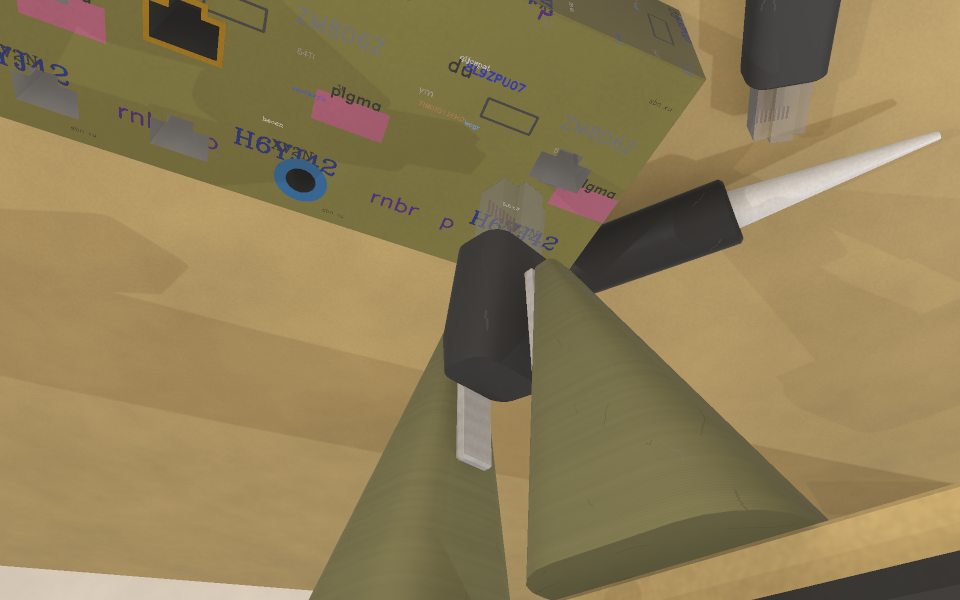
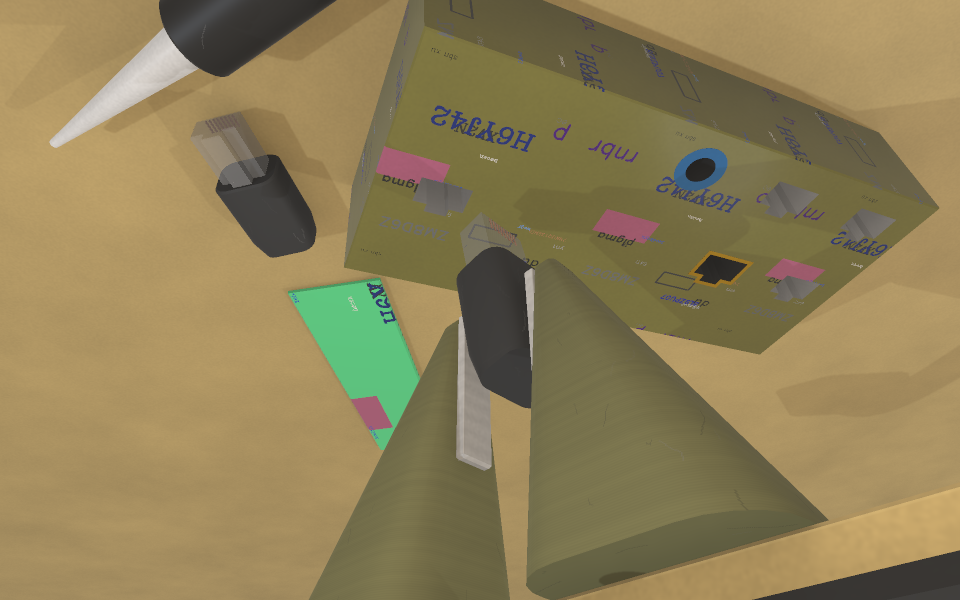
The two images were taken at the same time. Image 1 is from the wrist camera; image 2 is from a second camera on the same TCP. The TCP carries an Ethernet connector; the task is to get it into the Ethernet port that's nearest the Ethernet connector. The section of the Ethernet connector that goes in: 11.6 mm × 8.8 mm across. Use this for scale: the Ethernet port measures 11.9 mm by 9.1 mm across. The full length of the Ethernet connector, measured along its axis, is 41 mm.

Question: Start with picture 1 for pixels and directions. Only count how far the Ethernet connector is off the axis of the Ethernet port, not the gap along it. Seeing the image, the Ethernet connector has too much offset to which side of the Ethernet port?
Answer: The left

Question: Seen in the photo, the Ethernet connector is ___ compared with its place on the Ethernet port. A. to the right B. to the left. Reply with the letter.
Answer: B

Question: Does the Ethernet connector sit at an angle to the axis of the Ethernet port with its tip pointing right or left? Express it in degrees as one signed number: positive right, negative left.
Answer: 5

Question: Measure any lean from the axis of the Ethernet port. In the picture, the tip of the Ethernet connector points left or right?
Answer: right

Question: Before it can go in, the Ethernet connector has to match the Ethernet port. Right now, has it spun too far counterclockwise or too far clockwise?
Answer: clockwise

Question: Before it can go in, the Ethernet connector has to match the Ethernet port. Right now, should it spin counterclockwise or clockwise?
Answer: counterclockwise

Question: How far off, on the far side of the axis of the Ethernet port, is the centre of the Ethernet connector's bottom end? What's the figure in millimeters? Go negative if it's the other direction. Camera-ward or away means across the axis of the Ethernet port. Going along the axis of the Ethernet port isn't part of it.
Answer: -2.3

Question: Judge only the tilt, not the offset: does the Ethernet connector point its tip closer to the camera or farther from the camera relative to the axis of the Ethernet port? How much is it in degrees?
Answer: 8° closer

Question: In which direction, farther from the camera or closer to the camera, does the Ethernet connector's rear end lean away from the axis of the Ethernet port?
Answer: Farther

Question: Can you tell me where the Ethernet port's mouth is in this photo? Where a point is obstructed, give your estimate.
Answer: (559, 173)

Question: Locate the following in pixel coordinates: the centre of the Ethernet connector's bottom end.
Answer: (514, 200)

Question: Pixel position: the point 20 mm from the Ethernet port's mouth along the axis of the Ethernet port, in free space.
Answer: (563, 234)

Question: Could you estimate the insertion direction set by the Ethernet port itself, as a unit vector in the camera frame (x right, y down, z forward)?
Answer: [0.05, -0.74, 0.67]

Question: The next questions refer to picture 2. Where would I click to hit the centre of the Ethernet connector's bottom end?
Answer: (490, 235)

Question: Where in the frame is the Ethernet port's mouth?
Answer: (442, 195)

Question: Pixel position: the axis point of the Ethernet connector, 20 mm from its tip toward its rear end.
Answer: (506, 297)

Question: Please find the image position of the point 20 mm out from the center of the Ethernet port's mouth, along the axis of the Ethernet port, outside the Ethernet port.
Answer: (445, 261)

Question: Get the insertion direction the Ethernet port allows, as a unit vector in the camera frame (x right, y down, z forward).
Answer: [-0.07, -0.77, 0.64]

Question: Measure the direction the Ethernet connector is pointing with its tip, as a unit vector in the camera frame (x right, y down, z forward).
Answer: [-0.14, -0.66, 0.74]

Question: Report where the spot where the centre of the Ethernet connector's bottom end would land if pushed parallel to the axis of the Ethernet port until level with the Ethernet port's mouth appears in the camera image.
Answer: (486, 199)

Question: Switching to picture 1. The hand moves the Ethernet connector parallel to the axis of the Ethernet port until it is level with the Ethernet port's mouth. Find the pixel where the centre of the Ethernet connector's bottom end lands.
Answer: (515, 165)

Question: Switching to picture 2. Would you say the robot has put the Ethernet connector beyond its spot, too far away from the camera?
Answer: Yes

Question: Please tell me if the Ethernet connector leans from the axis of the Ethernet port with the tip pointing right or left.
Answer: Left

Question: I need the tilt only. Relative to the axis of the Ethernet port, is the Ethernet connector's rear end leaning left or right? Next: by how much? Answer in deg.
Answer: 4° right

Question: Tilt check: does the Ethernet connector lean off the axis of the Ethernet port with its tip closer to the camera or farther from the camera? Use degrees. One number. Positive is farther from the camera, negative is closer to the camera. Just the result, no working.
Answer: 8

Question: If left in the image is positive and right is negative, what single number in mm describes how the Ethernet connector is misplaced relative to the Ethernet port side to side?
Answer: -9.6 mm

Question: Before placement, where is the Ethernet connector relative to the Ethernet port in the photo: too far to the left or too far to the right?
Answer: It's too far to the right.
